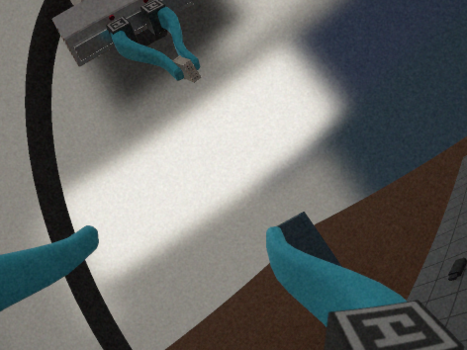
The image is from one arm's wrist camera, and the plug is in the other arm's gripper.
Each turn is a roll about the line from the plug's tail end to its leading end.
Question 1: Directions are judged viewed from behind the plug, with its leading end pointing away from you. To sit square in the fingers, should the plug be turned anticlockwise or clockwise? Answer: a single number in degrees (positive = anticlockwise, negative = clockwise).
+8
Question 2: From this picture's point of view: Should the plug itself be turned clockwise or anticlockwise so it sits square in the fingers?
clockwise
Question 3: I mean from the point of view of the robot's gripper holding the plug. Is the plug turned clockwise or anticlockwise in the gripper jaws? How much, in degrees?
8° clockwise
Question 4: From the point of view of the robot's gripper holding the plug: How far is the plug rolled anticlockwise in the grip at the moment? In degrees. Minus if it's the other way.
-8
